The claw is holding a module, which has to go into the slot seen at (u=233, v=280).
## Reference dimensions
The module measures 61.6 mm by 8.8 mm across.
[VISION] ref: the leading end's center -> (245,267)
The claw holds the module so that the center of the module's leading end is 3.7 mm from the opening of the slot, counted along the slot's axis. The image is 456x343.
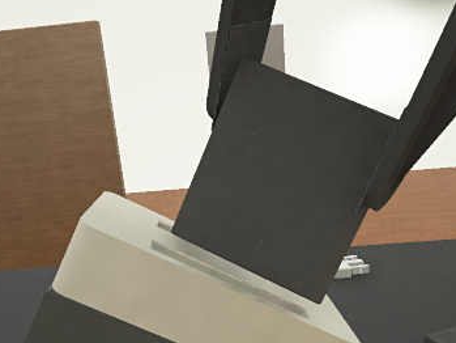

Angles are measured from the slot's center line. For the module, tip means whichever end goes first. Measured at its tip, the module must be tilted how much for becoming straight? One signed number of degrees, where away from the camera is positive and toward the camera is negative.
+2.0°
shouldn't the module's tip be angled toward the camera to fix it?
no
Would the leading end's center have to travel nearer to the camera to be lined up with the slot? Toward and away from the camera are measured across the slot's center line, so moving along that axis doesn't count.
yes
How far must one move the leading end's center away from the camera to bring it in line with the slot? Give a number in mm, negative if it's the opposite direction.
-10.9
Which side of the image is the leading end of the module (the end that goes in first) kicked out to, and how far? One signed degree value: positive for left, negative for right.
-3.6°
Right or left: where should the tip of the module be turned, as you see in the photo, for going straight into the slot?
left
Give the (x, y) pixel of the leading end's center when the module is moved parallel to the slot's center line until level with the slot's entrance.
(240,275)
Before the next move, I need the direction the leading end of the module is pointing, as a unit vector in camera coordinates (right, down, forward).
[-0.39, 0.89, 0.22]
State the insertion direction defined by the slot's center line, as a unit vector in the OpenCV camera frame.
[-0.45, 0.86, 0.25]
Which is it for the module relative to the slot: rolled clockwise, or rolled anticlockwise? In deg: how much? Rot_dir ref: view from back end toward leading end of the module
clockwise, 19.5°
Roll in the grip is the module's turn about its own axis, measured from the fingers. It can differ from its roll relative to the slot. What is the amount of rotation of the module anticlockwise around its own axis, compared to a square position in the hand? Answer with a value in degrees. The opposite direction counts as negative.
+13.9
